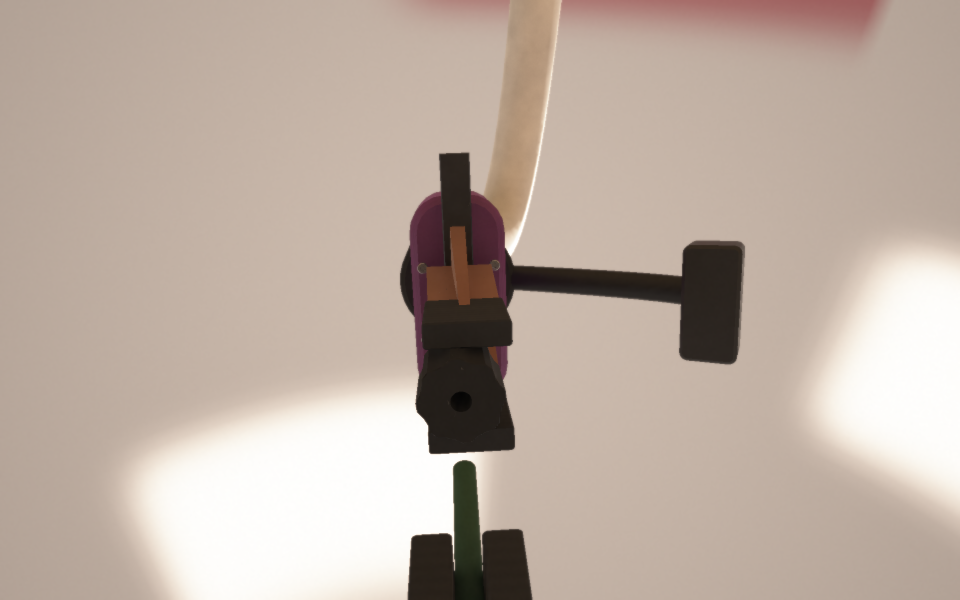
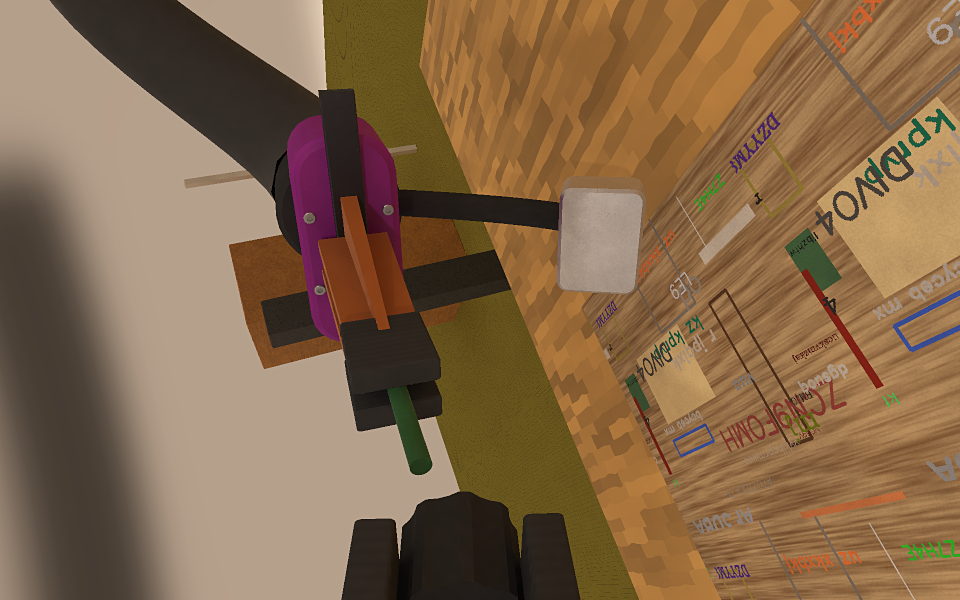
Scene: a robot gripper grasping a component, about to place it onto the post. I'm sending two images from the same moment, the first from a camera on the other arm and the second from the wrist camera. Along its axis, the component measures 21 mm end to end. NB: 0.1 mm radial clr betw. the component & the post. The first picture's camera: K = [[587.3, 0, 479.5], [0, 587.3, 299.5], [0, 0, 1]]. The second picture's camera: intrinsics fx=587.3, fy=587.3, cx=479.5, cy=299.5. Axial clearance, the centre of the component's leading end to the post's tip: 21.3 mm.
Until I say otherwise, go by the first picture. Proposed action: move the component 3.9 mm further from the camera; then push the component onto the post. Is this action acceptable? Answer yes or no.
No. Swing the component's back end 15° nearer to the camera, pivoting on its leading end. Then make that move, and guide it straight on.
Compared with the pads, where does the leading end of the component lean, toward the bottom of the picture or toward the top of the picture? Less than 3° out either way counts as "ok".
ok
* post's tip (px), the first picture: (464, 468)
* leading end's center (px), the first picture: (461, 401)
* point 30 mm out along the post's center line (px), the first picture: (461, 393)
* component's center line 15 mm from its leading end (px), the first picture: (459, 381)
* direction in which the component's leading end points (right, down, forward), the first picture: [0.06, 0.23, -0.97]
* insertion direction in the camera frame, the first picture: [0.05, 0.48, -0.88]
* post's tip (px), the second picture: (421, 466)
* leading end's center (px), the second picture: (459, 530)
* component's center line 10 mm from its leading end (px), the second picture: (460, 571)
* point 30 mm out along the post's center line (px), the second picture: (453, 569)
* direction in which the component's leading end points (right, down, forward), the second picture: [-0.04, -0.50, 0.87]
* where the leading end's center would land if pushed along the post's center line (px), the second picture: (436, 463)
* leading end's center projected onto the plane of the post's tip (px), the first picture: (463, 456)
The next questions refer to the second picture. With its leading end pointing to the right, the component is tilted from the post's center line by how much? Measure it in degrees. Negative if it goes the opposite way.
15
